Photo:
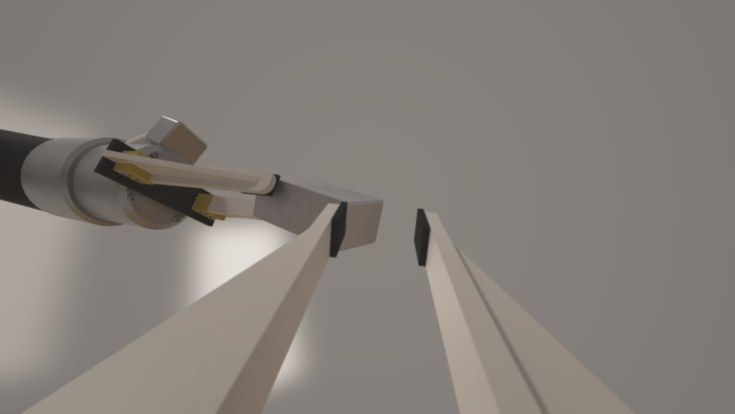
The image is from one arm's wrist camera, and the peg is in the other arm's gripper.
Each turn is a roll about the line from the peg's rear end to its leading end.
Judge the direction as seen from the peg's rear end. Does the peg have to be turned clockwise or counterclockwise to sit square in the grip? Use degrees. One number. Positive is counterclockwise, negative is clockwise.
+28

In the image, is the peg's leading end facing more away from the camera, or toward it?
toward
